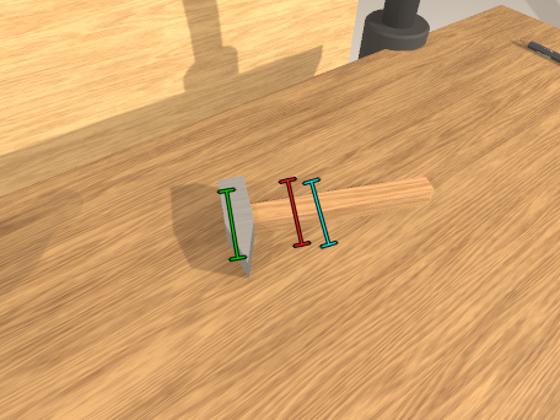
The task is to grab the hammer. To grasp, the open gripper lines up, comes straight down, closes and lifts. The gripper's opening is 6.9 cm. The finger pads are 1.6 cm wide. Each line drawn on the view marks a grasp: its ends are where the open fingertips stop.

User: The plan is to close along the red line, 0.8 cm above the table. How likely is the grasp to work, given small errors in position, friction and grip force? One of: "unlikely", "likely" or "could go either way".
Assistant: likely
